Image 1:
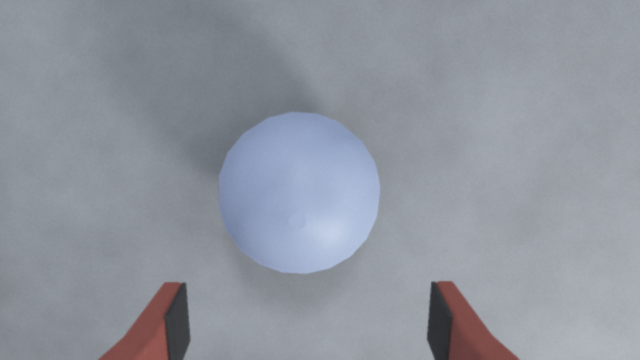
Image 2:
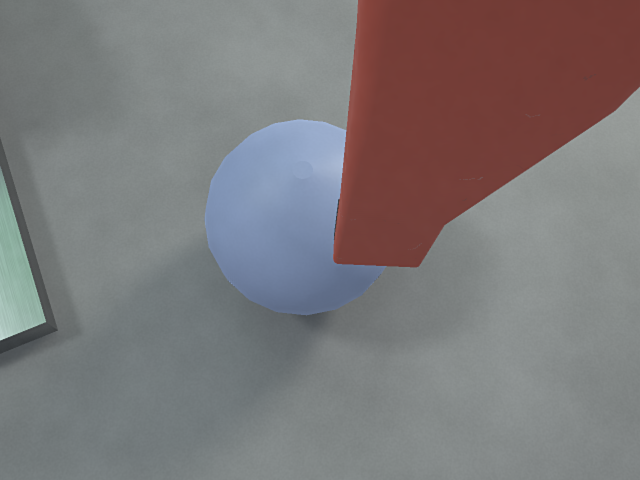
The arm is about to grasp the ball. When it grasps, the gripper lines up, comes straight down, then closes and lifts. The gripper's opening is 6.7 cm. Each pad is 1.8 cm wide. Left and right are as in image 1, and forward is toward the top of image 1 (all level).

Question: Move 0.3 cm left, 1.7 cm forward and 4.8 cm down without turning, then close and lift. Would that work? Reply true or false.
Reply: true

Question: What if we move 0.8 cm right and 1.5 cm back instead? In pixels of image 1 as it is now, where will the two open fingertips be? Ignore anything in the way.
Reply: (222, 358) and (454, 357)

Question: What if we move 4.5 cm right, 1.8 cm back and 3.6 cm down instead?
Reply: (342, 301) and (526, 300)

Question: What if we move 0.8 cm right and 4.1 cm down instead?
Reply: (237, 249) and (422, 249)

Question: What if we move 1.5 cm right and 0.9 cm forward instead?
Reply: (241, 282) and (484, 281)

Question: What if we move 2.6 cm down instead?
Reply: (207, 269) and (410, 268)

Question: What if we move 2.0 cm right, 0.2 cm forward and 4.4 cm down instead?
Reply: (273, 241) and (455, 241)
